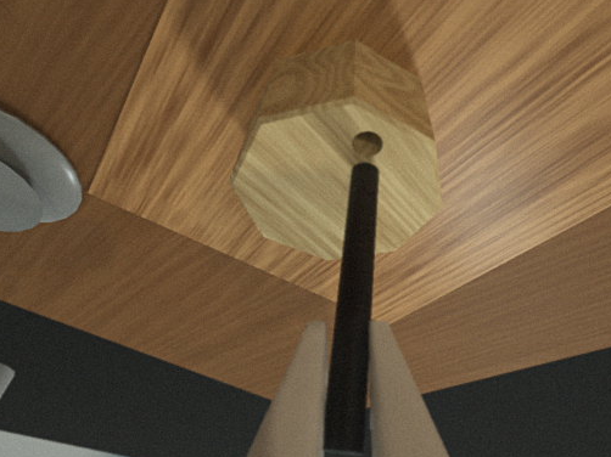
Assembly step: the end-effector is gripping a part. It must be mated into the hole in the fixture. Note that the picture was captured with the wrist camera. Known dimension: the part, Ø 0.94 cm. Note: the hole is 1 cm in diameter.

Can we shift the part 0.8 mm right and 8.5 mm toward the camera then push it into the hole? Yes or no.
No. Tilt the part's back end 4° right and 8° toward the camera, pivoting on its leading end. Then make that move, and push it straight in.
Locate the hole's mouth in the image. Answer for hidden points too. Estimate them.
[367, 144]
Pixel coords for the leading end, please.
[365, 172]
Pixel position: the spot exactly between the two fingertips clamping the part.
[347, 333]
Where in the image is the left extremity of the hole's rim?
[351, 144]
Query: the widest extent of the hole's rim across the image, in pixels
31
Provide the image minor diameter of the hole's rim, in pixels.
26
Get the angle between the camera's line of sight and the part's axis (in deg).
48
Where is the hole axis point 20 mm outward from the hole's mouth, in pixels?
[368, 185]
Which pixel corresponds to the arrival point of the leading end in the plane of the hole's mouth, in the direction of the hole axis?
[365, 165]
